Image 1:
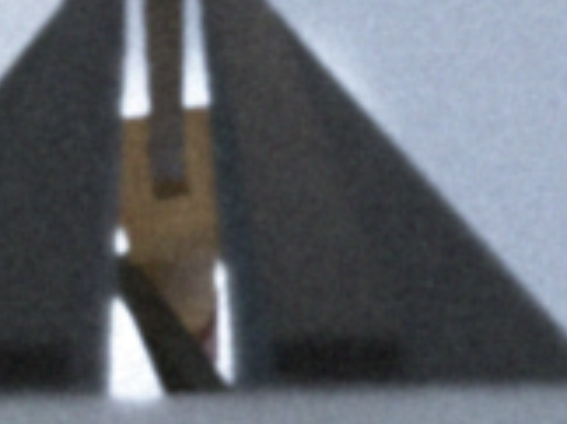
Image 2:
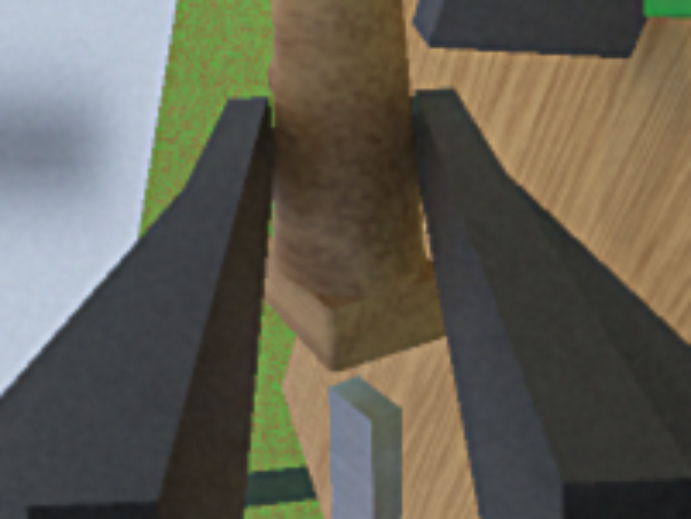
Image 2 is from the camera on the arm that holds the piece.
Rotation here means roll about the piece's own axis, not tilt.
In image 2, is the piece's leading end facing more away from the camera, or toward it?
away

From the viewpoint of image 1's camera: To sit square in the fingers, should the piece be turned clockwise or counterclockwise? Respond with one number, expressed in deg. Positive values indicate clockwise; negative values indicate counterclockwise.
-26

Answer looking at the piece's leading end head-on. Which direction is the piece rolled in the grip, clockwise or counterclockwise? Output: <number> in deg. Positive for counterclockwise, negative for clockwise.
-26

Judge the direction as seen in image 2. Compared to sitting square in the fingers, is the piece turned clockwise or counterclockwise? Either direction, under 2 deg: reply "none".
counterclockwise

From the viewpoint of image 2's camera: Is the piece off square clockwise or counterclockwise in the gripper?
counterclockwise
